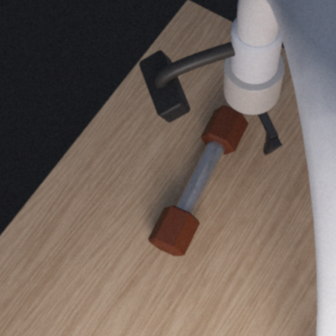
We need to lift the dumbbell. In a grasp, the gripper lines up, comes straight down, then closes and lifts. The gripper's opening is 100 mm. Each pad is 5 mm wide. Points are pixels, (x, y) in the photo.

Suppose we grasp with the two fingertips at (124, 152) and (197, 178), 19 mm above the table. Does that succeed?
No
